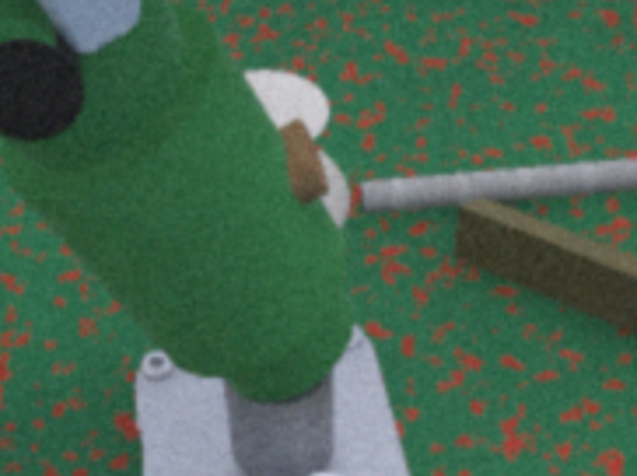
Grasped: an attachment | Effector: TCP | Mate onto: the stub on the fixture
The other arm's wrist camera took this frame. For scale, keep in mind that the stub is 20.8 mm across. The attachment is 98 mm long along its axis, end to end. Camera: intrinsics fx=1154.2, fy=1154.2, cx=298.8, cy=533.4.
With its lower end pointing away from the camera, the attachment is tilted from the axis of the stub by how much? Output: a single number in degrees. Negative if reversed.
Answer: 0.5
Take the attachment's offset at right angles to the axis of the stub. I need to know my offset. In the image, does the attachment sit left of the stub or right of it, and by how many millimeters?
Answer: Right of it, 2.2 mm
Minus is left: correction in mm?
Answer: -2.2 mm
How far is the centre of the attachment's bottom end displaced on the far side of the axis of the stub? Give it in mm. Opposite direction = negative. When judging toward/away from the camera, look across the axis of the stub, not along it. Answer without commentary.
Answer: -2.6
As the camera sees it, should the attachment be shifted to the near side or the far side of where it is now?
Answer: the far side
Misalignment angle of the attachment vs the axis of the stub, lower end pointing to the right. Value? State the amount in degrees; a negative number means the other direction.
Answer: 24.1
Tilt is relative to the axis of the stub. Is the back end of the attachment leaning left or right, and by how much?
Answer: Left, 24.1°
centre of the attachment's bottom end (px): [288, 340]
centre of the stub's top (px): [276, 360]
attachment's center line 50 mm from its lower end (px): [131, 133]
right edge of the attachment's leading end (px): [355, 315]
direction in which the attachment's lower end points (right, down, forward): [0.44, 0.46, 0.77]
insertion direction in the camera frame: [0.03, 0.54, 0.84]
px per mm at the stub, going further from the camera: 4.1
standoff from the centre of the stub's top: 8.0 mm
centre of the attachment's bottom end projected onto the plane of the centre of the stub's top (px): [289, 370]
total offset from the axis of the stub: 3.4 mm
